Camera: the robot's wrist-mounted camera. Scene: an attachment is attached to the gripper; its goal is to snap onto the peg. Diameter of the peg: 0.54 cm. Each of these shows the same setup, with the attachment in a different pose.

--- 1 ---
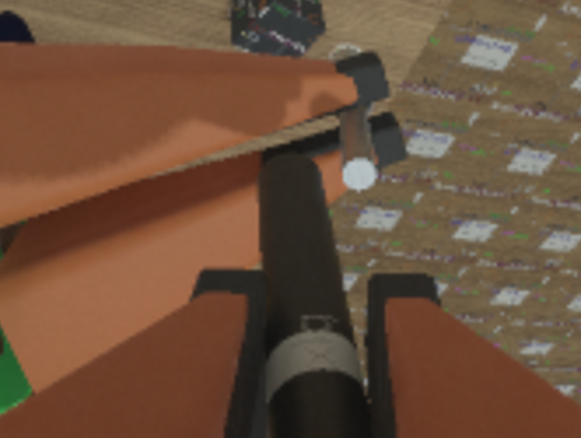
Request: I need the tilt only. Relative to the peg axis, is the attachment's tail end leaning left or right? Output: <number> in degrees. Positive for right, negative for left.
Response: 5.8
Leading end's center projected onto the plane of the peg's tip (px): [290, 172]
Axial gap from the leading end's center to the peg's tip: 3.1 mm

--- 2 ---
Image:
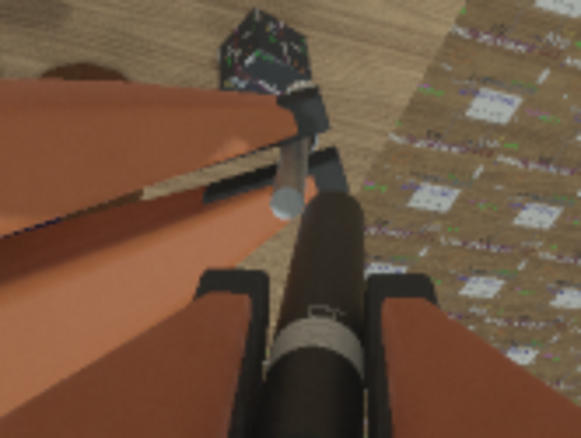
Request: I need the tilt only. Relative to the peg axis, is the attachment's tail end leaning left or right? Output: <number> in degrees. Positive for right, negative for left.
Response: -2.6
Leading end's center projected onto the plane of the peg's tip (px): [333, 210]
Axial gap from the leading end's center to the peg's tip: 3.7 mm

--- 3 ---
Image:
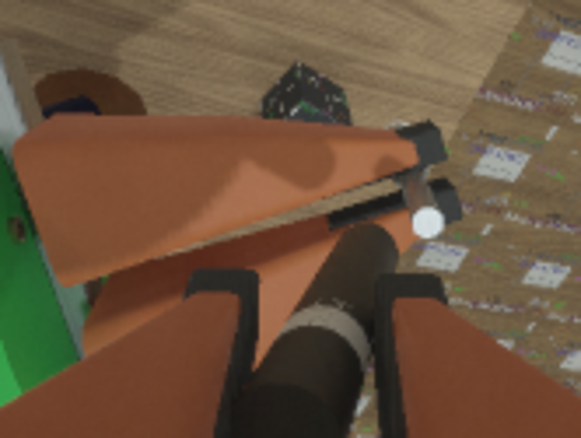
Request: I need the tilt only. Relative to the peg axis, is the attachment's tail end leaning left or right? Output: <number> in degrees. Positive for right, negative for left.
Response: -7.6
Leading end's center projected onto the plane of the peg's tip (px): [363, 224]
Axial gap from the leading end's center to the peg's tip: 13.7 mm
